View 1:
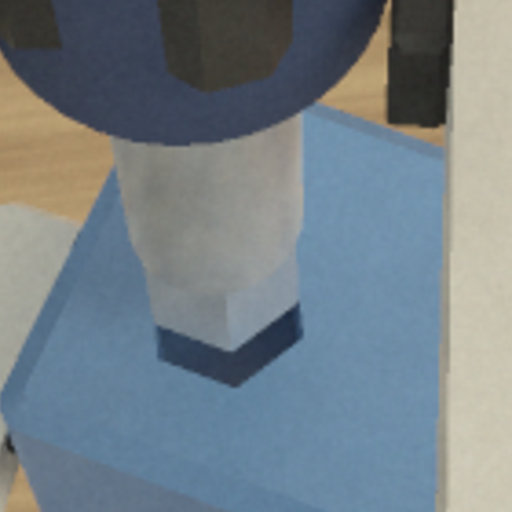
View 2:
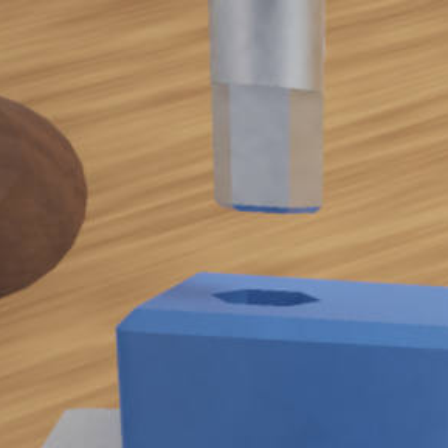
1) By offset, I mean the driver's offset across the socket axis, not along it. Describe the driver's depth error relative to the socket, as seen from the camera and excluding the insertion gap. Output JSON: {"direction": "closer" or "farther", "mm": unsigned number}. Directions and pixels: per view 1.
{"direction": "closer", "mm": 0.9}
